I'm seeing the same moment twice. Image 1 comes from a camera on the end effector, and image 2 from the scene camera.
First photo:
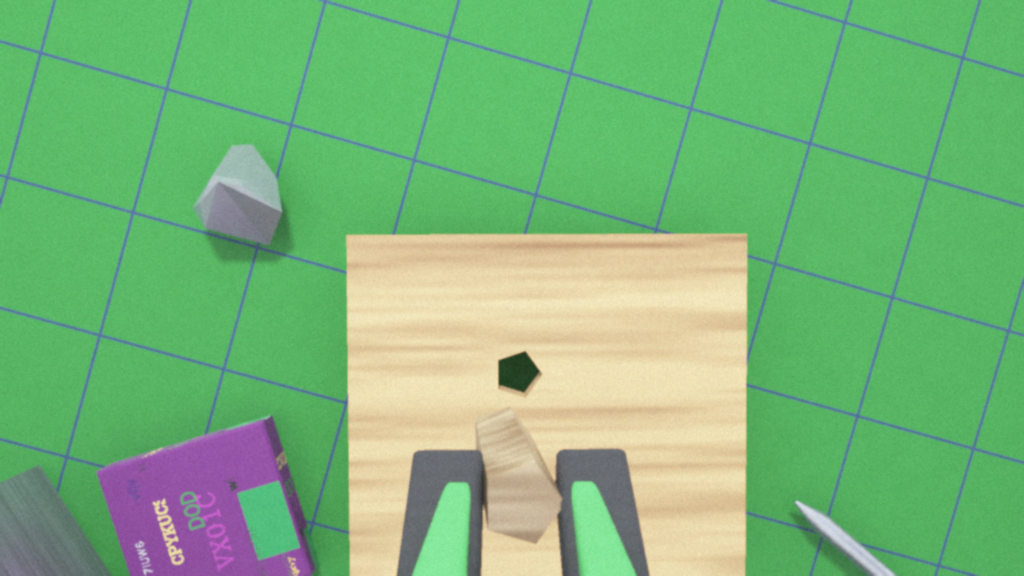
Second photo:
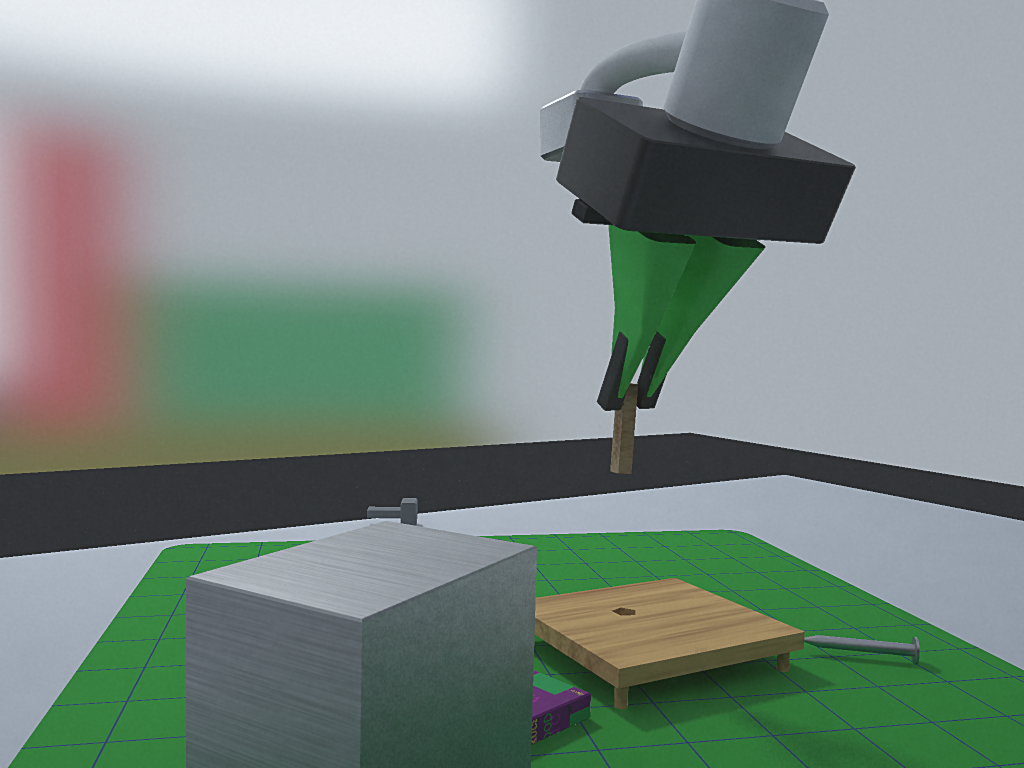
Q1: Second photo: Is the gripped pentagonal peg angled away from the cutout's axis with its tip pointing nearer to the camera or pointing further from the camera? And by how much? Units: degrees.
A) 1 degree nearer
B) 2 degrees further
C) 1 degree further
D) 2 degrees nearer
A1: D

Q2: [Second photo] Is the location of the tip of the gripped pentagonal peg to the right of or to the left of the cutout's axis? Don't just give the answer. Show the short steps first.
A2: Tip at (621, 472), cutout at (624, 611)
Gap along the axis ≈ 61.5 mm
Pushed straight in, it lands at (616, 614)
Its miss has a component of 7.8 px to the left
Scale that way ≈ 2.34 px/mm
Offset = 7.8 / 2.34 = 3.3 mm
Answer: Left

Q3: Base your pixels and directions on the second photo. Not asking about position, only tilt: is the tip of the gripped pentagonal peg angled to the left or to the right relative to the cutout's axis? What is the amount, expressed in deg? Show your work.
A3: Tip at (621, 472)
30 mm back along its center line: (627, 401)
If it were straight, that would be at (624, 401)
The difference has a component of 2.8 px to the right
At about 2.39 px/mm, that's 2.8 / 2.39 = 1.2 mm
Its tail end leans asin(1.2 / 30) = 2° that way, so its tip points to the left
Answer: Left, 2 degrees

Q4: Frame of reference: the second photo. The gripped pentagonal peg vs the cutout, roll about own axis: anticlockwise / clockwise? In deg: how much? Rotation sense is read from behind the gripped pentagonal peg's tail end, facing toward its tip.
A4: 0 degrees

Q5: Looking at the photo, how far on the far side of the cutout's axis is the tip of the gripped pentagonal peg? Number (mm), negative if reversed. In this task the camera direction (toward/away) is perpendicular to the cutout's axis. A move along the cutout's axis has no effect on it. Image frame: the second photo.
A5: -4.2

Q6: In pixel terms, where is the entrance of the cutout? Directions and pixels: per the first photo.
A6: (517, 374)

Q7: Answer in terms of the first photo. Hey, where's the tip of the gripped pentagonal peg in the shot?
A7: (500, 436)

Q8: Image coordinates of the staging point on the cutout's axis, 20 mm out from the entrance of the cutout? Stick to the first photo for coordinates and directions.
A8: (521, 387)

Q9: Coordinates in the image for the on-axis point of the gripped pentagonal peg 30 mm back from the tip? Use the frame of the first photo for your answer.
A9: (516, 485)

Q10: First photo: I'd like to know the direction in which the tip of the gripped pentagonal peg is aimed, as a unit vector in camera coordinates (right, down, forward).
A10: [-0.08, -0.03, 1.00]

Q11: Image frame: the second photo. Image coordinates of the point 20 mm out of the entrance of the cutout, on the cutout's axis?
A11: (626, 566)

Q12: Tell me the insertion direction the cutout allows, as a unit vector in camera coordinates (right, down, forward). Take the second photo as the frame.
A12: [-0.03, 1.00, 0.07]

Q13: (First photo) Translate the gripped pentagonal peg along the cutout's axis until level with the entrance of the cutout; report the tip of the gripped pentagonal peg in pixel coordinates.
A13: (495, 380)
